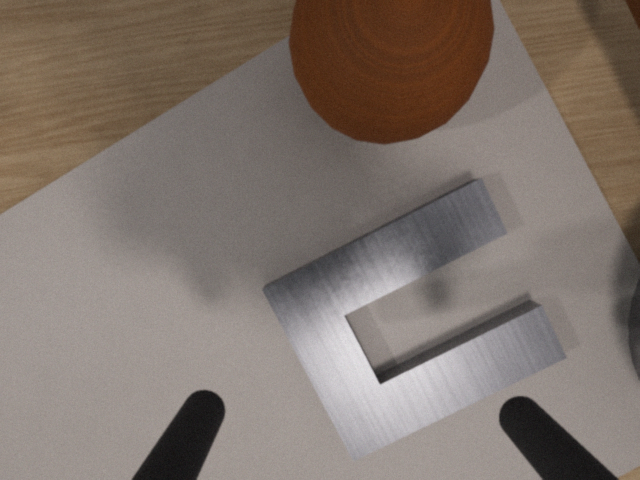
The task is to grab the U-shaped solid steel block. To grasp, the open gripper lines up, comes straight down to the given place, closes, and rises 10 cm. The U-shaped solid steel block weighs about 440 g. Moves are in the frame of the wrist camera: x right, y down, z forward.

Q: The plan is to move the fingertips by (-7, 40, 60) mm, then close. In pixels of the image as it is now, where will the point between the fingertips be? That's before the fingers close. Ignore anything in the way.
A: (332, 447)

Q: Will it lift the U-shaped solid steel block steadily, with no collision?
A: No

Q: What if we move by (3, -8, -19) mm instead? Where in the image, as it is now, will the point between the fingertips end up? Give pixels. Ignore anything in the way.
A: (380, 409)
